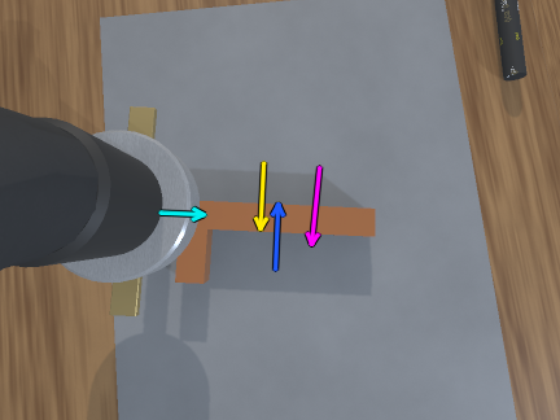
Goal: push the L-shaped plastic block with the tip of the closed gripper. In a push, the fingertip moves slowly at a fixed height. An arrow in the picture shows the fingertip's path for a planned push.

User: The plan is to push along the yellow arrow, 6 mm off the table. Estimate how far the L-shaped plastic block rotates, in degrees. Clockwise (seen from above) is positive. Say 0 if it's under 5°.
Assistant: 0
